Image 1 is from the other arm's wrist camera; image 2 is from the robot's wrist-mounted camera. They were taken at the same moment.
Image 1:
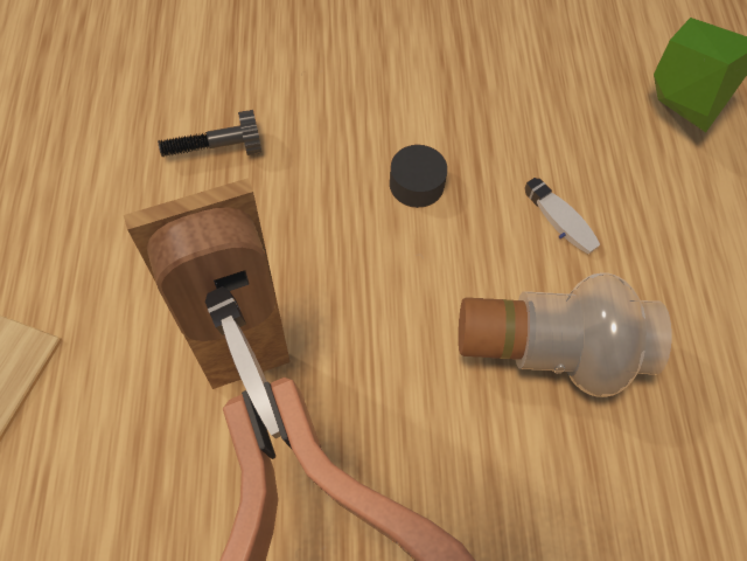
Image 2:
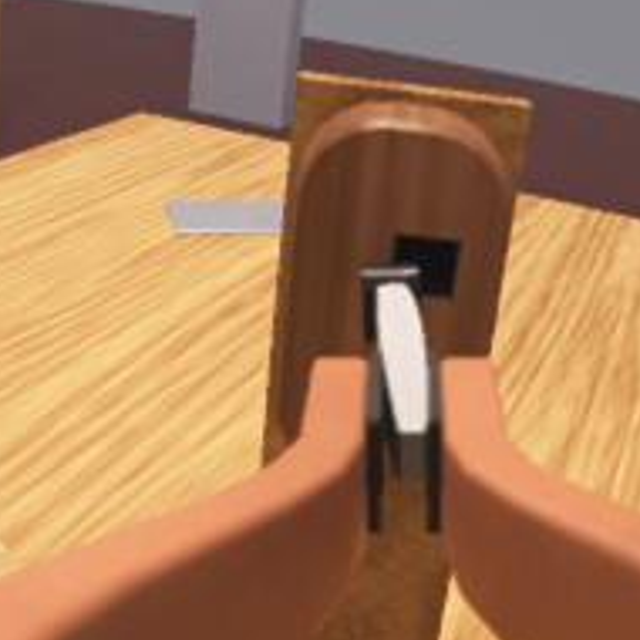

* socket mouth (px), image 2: (424, 268)

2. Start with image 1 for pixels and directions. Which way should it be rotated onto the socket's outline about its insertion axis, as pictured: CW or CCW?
CW

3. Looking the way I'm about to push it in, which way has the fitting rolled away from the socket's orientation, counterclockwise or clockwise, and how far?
Counterclockwise, 7°.

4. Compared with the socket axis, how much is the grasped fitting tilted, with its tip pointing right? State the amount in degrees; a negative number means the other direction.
-4

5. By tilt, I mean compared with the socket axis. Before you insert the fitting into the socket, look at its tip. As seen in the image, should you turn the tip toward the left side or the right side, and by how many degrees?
The right side, 4 degrees
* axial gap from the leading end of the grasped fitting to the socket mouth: 0 mm
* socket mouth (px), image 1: (231, 282)
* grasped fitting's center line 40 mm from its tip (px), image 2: (411, 448)
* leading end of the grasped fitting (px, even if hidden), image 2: (387, 280)

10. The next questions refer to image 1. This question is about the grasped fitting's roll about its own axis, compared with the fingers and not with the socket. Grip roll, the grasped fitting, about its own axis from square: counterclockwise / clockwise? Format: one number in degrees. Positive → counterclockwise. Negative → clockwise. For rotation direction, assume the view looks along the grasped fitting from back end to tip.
0
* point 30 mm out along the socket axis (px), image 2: (428, 369)
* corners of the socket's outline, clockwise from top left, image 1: (214, 280), (244, 270), (248, 284), (219, 293)
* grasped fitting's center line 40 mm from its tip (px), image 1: (275, 429)
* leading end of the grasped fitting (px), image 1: (217, 292)
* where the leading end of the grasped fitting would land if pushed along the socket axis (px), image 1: (216, 291)

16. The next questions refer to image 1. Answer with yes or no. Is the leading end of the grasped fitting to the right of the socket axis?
no

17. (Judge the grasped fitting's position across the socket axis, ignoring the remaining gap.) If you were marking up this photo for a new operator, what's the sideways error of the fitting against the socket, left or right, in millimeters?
Left, 4 mm
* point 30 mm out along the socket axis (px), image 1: (266, 385)

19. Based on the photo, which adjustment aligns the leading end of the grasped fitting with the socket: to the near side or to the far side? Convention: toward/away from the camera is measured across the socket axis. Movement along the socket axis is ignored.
near side

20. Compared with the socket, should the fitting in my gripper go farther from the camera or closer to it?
It should go closer to the camera.

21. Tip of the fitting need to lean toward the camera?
No
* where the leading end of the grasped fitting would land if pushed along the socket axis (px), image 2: (387, 279)

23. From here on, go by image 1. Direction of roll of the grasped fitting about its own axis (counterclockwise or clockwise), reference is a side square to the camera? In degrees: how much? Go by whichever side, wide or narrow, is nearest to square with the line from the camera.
counterclockwise, 6 deg
